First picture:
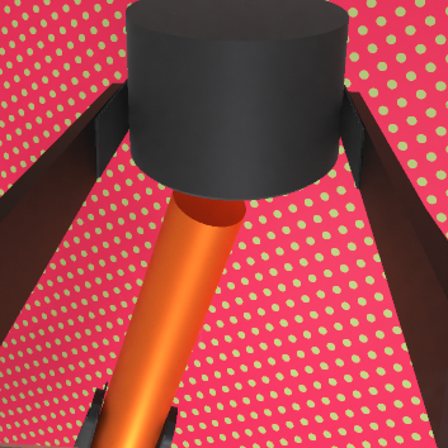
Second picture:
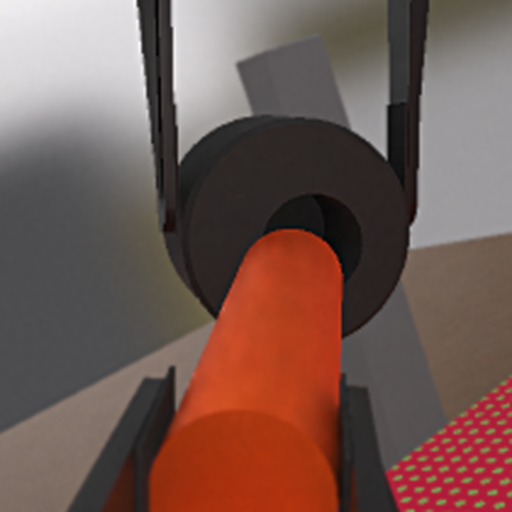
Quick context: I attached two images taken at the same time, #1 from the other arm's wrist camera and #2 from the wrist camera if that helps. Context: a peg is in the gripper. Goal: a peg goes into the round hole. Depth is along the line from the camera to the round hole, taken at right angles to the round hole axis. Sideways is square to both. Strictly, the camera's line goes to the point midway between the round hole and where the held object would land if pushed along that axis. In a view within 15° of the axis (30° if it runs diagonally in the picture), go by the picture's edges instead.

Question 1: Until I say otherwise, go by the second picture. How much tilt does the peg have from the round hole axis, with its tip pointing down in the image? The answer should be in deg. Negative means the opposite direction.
-12
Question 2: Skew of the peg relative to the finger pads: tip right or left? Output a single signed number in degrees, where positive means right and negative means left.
2
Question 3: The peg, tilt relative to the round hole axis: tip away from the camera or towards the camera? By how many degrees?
12 degrees away
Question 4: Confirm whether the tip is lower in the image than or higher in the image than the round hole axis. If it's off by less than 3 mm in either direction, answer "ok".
Lower
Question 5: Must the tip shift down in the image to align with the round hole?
No
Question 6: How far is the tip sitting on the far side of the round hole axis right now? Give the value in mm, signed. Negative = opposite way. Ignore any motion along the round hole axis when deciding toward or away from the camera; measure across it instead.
-6.8
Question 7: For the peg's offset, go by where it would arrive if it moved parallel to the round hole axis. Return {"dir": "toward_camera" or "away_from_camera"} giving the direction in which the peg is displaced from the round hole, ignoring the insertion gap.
{"dir": "toward_camera"}
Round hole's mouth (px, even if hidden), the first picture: (246, 143)
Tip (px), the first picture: (209, 199)
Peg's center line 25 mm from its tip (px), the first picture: (187, 261)
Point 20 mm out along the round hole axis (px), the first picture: (244, 204)
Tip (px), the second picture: (290, 279)
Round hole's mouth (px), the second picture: (312, 245)
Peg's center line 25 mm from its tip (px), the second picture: (284, 307)
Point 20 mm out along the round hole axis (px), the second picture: (334, 257)
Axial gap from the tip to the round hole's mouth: 21.8 mm
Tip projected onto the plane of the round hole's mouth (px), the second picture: (269, 265)
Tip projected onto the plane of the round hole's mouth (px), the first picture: (210, 135)
